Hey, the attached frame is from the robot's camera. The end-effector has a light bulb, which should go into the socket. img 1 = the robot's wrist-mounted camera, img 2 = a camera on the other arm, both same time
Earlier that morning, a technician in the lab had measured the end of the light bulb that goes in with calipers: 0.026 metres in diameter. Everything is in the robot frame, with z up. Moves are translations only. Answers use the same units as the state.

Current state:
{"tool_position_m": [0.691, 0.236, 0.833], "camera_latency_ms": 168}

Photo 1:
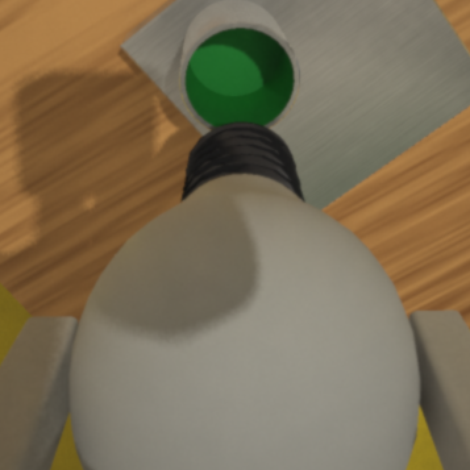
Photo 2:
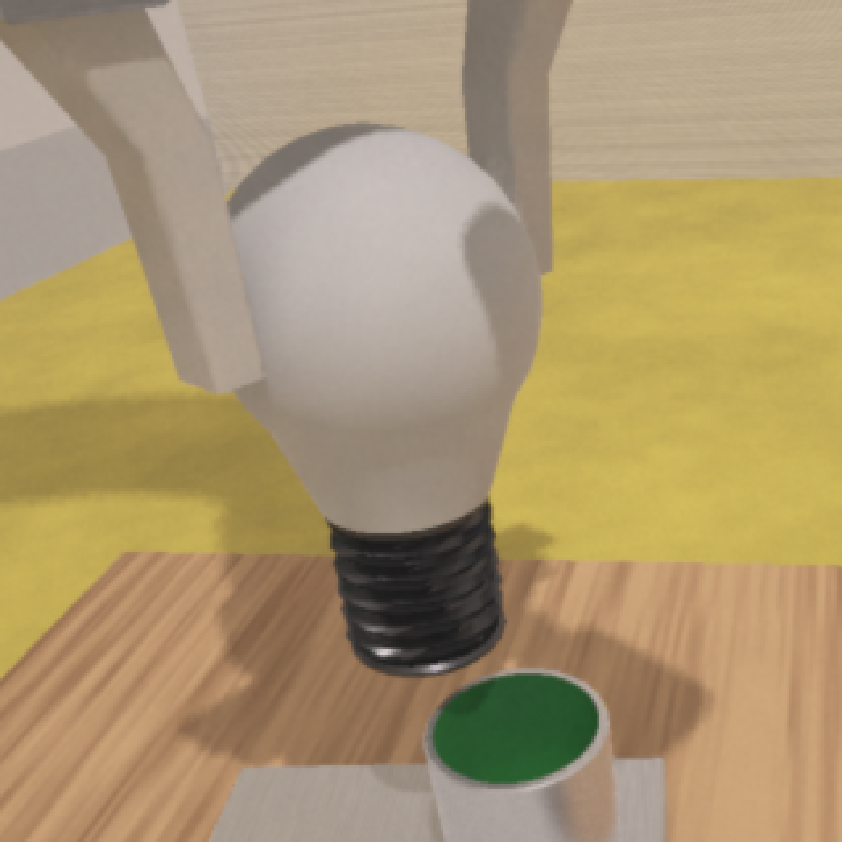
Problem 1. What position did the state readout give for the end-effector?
[0.691, 0.236, 0.833]
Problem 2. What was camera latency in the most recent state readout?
168 ms
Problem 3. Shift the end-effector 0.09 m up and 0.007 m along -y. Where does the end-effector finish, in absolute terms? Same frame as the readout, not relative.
[0.691, 0.229, 0.923]
